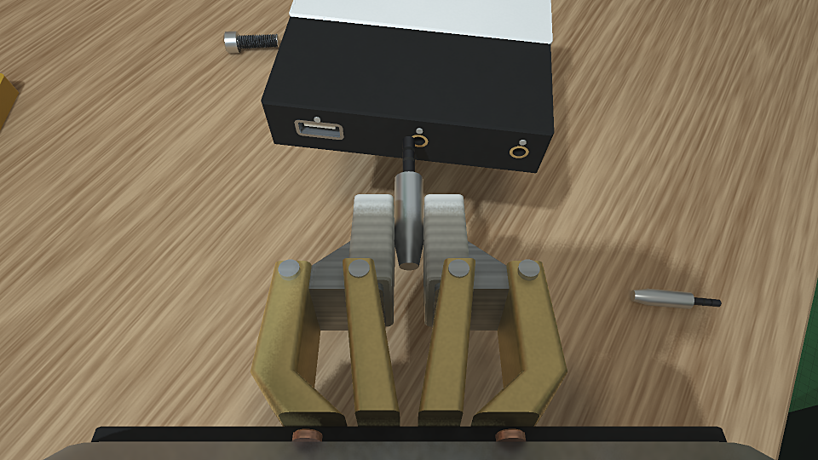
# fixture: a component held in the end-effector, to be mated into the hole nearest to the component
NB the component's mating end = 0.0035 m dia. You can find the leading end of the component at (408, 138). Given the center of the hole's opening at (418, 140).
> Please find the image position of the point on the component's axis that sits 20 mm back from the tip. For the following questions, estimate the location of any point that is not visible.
(408, 197)

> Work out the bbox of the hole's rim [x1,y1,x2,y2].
[412, 136, 425, 145]

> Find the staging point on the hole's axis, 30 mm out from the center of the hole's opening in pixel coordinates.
(407, 225)

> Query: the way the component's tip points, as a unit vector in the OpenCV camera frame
[0.00, -0.89, 0.45]

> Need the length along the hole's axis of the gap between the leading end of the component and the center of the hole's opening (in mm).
4

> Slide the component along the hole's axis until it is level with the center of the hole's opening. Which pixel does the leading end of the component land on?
(410, 127)

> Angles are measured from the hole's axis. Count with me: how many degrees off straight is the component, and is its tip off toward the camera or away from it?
2 degrees, toward the camera.

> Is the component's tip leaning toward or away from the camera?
It's leaning toward the camera.

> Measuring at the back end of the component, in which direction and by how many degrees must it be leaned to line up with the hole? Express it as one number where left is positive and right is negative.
+7°

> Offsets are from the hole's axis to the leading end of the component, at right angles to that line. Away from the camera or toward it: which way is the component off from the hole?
toward

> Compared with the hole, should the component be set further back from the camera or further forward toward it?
Further back

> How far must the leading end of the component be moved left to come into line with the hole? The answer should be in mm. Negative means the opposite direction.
-3

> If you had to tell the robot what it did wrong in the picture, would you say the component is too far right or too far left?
I'd say it's too far left.
